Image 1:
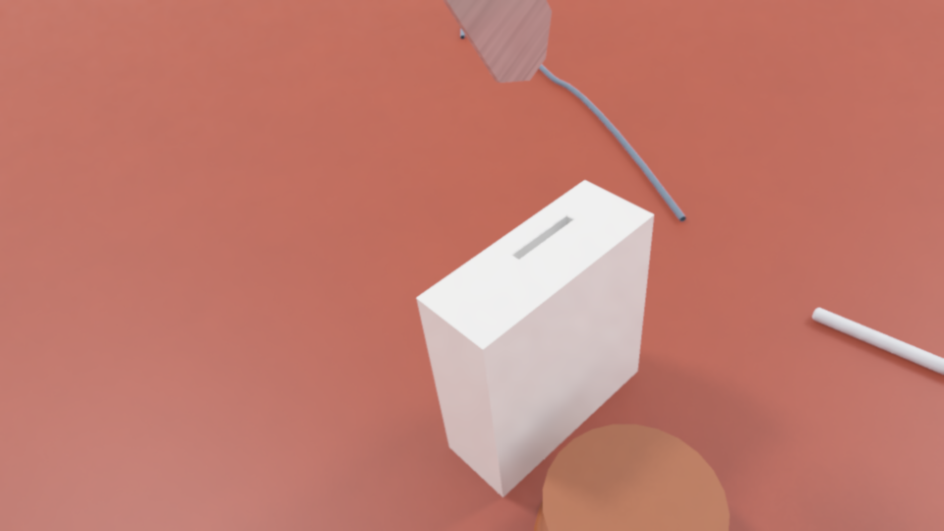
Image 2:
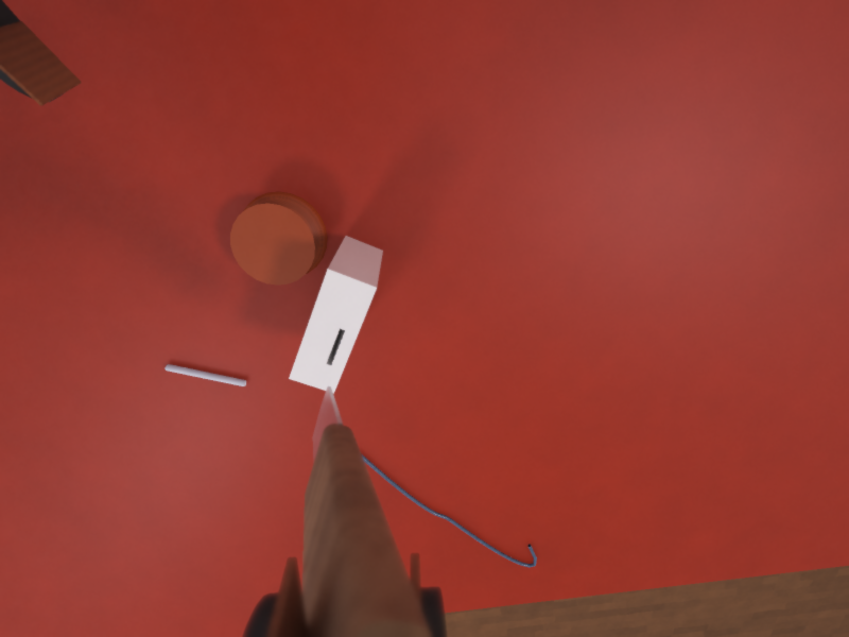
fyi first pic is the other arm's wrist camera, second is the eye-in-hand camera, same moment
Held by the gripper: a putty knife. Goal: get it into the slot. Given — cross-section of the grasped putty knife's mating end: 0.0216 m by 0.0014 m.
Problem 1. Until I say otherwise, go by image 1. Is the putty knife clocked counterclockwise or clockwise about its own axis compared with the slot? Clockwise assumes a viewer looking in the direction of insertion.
Counterclockwise
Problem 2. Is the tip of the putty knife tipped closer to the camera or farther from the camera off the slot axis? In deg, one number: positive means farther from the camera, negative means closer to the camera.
18
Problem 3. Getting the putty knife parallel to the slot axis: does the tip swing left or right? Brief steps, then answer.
Tip at (536,69)
10 mm back along its center line: (520,40)
If it were straight, that would be at (535,29)
The difference has a component of 15.1 px left
At about 4.37 px/mm, that's 15.1 / 4.37 = 3.5 mm
Its tail end leans asin(3.5 / 10) = 20° that way, so its tip points right
Answer: Left
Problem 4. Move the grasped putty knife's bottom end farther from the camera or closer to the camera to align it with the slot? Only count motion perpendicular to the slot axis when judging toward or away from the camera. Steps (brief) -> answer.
Image 1: tip at (536,69), slot at (543,236)
Image 2: tip at (321,407), slot at (335,347)
Let g be the gap along the axis, d the offset away from image 1's camera, and s the offset to the right in image 1
s ≈ -0.1 mm
In image 1 it looks 40.3 mm out along the axis: 0.75 g + 0.66 d = 40.3
In image 2 it looks 1.9 mm across the axis (right is positive): 0.66 d - 0.75 s = 1.9
Solving: g = 51.3 mm, d = 2.8 mm
Answer: Closer
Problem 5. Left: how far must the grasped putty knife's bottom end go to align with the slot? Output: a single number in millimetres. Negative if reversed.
-0.1
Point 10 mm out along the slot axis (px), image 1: (542,209)
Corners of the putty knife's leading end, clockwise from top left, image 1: (543,57), (545,58), (529,80), (527,79)
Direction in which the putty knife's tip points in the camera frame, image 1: [0.45, 0.45, 0.77]
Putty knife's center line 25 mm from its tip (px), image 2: (323,421)
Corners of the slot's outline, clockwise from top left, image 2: (339,328), (344,330), (331,365), (326,364)
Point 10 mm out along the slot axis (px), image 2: (332,356)
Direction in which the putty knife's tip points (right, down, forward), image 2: [-0.26, 0.00, 0.97]
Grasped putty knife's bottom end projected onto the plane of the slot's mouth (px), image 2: (337,351)
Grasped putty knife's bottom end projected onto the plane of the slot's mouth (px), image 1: (542,230)
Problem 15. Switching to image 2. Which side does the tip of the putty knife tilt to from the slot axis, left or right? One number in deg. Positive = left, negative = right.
5
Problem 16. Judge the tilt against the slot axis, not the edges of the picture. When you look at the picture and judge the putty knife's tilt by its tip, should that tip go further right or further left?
The tip should go further right.
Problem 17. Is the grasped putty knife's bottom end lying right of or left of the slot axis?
Right
